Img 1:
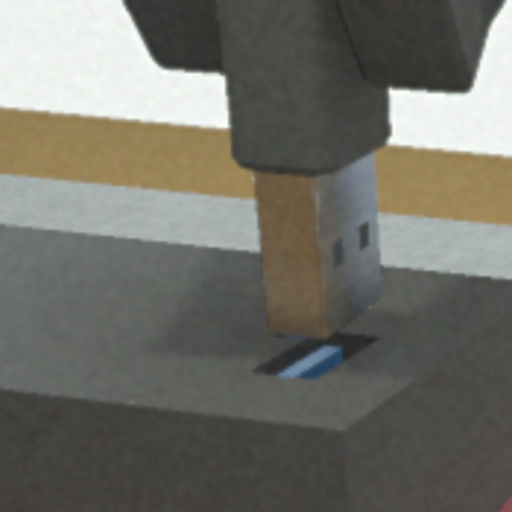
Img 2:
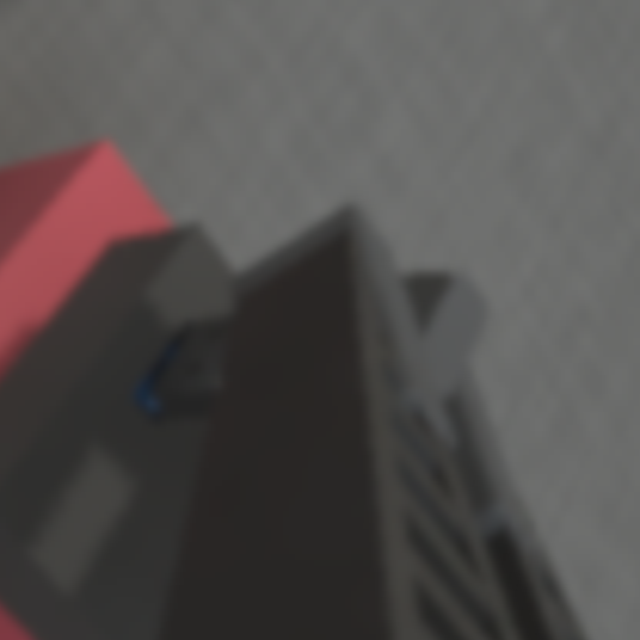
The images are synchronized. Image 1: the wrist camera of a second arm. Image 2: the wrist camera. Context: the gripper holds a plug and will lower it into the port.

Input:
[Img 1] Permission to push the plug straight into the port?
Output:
Not yet. Swing the plug's rear end 2.1° away from the camera, pivoting on its tip. Roll it 2.4° clockwise, as seen from its rear end. Move the plug 0.8 mm left. Then slide it straight in.
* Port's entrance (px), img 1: (317, 354)
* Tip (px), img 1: (327, 316)
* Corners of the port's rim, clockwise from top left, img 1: (248, 372), (321, 330), (382, 337), (314, 380)
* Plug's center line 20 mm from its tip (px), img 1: (307, 36)
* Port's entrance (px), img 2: (172, 371)
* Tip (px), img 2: (182, 369)
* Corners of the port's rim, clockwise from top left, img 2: (187, 318), (211, 349), (157, 426), (131, 395)
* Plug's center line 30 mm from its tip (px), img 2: (382, 343)
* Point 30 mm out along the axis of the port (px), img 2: (363, 355)
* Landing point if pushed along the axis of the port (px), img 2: (166, 371)
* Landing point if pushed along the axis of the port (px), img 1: (329, 353)

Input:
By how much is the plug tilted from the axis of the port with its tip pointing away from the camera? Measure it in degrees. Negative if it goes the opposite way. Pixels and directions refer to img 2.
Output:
-1.4

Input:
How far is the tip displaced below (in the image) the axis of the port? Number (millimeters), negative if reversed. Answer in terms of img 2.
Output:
-0.1
